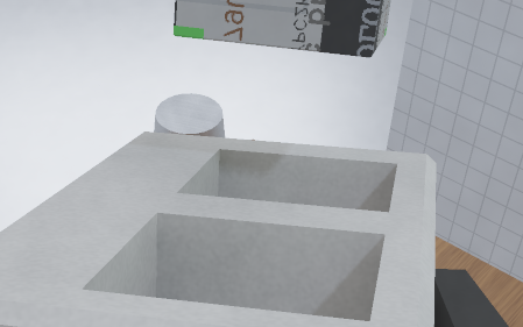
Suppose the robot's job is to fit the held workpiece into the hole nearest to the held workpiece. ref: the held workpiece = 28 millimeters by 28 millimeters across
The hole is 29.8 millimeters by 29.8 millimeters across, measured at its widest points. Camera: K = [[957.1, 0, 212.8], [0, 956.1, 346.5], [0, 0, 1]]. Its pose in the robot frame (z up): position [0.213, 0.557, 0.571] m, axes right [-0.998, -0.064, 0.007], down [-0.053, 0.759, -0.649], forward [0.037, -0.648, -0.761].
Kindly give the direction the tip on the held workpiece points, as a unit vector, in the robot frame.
[0.04, 0.42, -0.91]
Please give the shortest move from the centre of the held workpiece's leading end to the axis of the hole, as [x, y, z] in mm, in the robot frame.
[-2.5, 6.9, 3.3]
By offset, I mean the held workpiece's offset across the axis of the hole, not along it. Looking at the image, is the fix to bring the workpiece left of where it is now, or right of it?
The fix is to bring it right.
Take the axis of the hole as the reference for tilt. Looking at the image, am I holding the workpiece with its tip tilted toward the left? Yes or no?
Yes
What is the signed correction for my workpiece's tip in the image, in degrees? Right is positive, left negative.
2°
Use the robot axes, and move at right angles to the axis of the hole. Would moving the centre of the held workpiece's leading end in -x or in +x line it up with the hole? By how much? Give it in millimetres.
-x, 2.5 mm
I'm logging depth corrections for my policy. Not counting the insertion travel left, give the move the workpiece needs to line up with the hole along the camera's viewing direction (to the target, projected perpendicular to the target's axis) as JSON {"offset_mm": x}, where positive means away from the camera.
{"offset_mm": -7.5}
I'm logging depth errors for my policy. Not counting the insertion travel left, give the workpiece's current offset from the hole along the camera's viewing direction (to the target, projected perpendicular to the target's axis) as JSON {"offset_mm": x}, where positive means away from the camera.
{"offset_mm": 7.5}
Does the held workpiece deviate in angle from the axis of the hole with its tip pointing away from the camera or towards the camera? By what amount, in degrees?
away, 1°
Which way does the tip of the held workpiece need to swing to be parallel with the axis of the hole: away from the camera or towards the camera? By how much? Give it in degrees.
towards, 1°
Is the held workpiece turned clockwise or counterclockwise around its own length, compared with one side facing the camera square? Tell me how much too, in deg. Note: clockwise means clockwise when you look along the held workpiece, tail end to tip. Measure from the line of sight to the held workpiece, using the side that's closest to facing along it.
clockwise, 9°
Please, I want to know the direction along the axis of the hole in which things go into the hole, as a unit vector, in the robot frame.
[0.00, 0.43, -0.90]
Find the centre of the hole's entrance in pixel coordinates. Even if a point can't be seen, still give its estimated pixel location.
(295, 177)
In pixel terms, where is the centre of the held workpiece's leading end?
(286, 36)
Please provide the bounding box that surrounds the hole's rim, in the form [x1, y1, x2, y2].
[176, 149, 397, 212]
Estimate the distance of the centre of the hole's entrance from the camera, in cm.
14.9 cm
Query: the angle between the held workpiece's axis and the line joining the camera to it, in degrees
83°
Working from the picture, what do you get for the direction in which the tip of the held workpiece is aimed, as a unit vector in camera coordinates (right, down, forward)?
[-0.08, 0.90, 0.42]
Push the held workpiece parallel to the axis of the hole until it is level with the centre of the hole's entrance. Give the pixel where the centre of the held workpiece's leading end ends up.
(278, 164)
